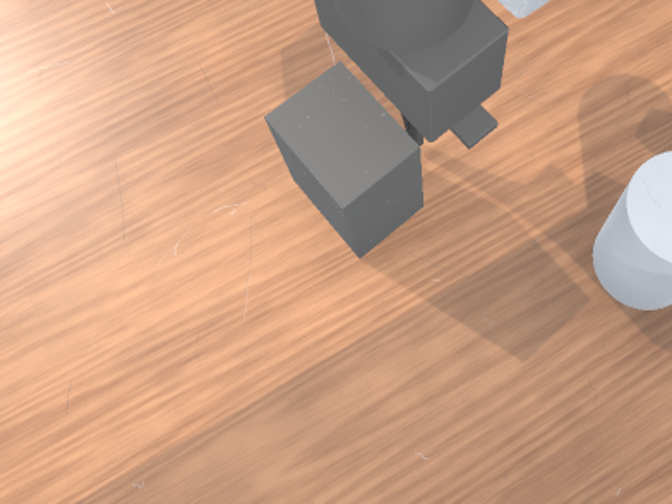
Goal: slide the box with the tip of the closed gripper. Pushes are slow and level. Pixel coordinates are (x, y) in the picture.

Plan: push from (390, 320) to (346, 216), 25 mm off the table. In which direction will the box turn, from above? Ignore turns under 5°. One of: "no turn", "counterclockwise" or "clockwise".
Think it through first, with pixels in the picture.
In the picture, it goes mostly up.
The center of mass is at (350, 165). Projected to the push's height, it's at (354, 178).
The push's line passes left of the center of mass.
Pushing up, left of the center of mass, turns it clockwise.
Answer: clockwise
